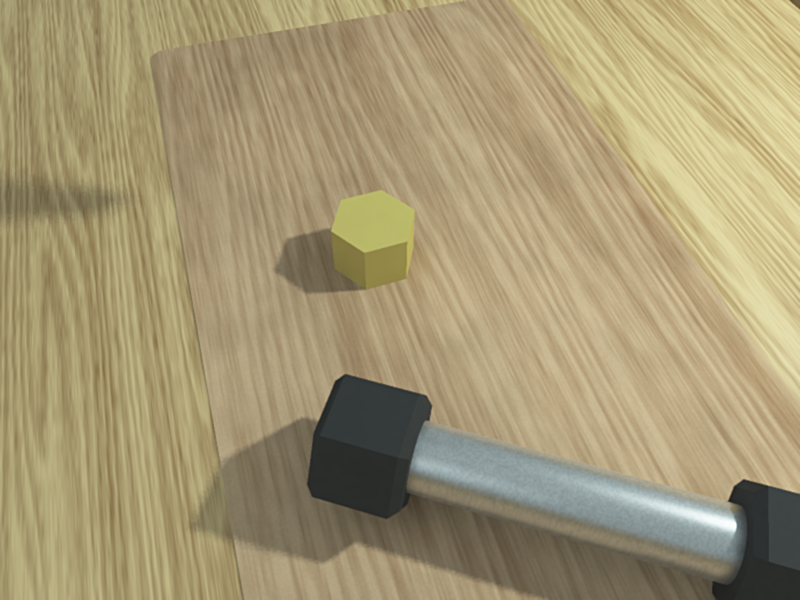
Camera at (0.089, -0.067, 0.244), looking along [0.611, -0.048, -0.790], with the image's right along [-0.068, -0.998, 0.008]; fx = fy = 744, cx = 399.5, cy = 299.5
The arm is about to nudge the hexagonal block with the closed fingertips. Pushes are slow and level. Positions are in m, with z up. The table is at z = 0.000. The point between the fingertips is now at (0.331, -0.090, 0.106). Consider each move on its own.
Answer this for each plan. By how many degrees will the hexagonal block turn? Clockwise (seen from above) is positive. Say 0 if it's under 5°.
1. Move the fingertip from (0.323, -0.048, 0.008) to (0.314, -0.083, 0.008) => 41
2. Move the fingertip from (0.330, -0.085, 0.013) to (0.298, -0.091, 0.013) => 28
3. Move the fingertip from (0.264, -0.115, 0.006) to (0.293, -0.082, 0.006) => 0
